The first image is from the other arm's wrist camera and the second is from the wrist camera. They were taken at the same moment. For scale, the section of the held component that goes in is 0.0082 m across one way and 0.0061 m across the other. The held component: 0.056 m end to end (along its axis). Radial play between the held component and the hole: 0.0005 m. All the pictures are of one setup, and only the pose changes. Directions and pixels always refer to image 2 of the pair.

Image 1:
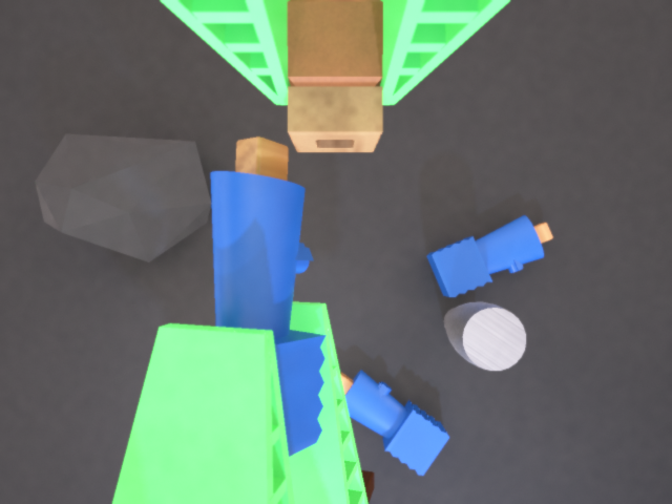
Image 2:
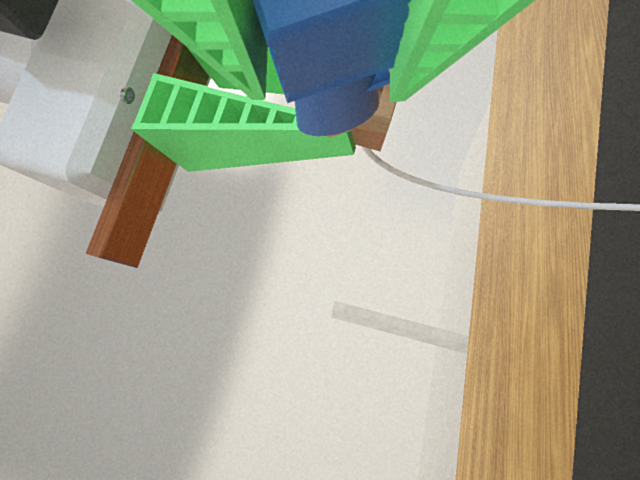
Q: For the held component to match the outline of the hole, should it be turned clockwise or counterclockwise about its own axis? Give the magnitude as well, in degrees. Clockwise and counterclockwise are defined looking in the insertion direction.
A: 34° clockwise

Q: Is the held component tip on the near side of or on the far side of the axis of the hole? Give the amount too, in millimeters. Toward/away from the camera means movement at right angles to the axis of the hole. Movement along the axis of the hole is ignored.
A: 12 mm to the near side
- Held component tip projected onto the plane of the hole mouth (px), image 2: (338, 125)

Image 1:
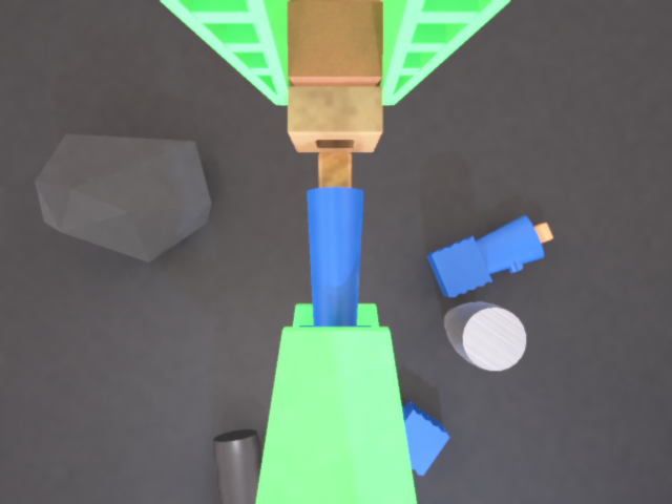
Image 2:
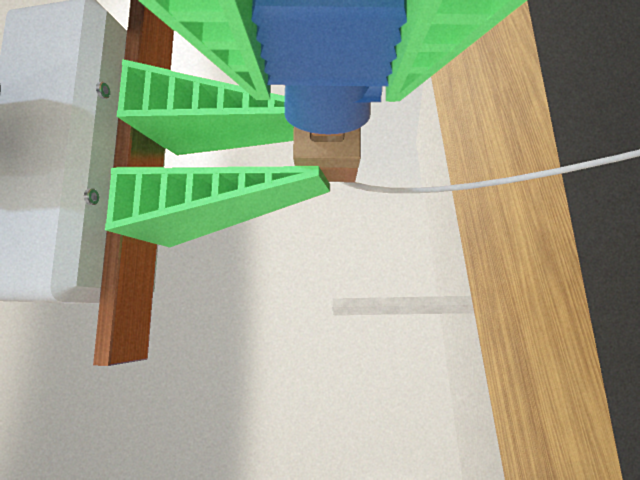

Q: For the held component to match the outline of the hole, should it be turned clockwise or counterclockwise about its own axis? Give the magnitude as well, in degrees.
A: 0°

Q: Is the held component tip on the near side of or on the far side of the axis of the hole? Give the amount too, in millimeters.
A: 0 mm
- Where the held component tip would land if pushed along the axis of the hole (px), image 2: (327, 129)

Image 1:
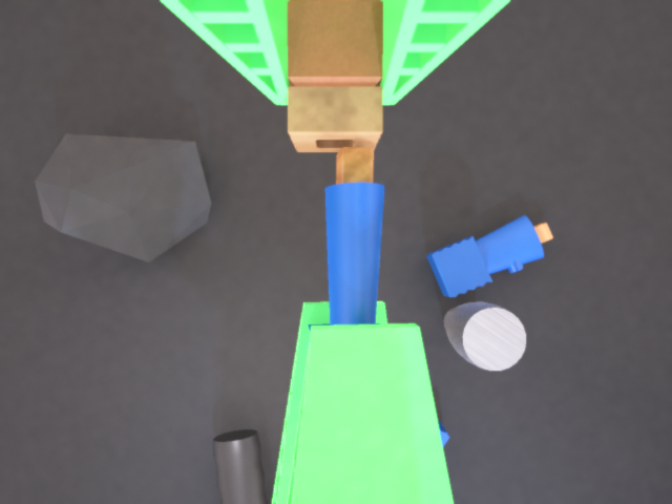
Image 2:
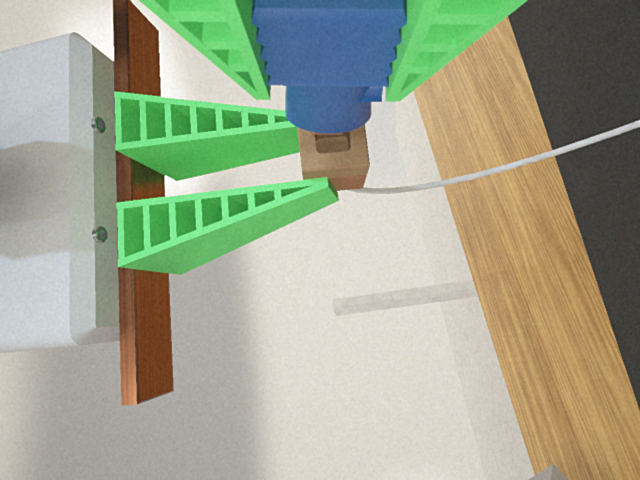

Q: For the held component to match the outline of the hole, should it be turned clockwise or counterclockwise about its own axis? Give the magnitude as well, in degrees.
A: 7° counterclockwise

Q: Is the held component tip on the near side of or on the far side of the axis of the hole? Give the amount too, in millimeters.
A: 4 mm to the far side
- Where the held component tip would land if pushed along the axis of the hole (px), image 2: (328, 127)

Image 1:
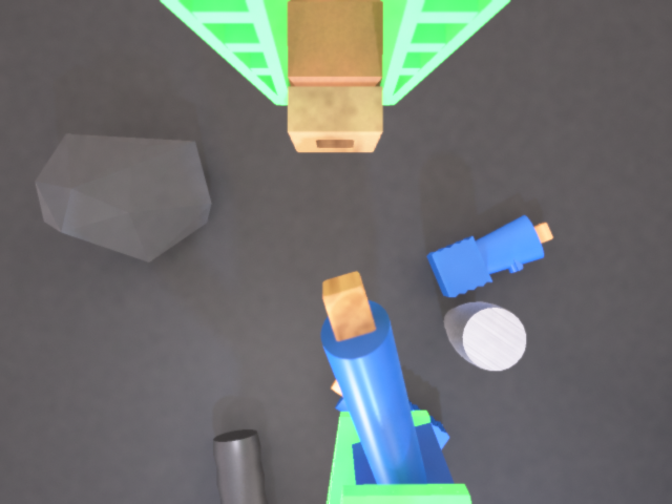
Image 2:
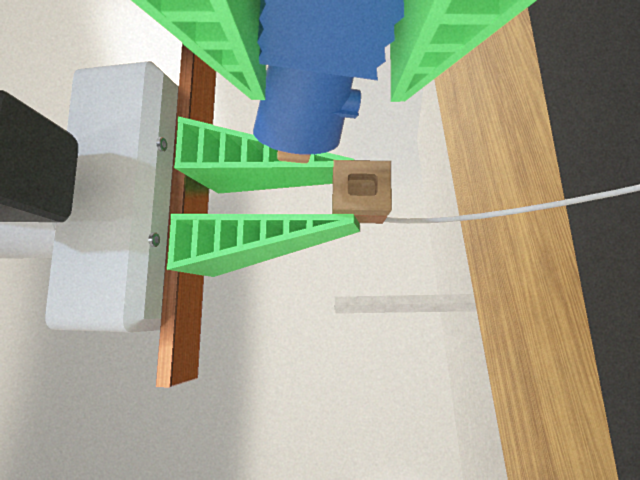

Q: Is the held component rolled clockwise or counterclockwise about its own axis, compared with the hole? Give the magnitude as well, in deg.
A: 0°

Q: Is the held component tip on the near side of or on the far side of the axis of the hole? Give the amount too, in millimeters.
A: 0 mm
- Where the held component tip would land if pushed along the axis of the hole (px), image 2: (298, 180)
